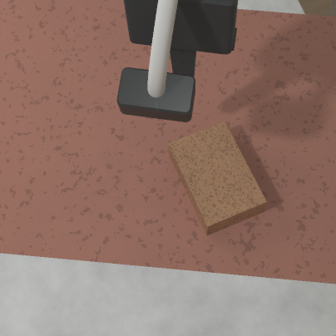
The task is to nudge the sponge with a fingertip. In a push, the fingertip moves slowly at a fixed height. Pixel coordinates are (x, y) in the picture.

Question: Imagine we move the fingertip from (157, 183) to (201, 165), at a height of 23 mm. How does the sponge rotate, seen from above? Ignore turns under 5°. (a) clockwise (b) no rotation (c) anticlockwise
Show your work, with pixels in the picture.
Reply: In the picture, it goes mostly right.
The center of mass is at (216, 177).
The push's line passes above the center of mass.
Pushing right, above the center of mass, turns it clockwise.
Answer: a
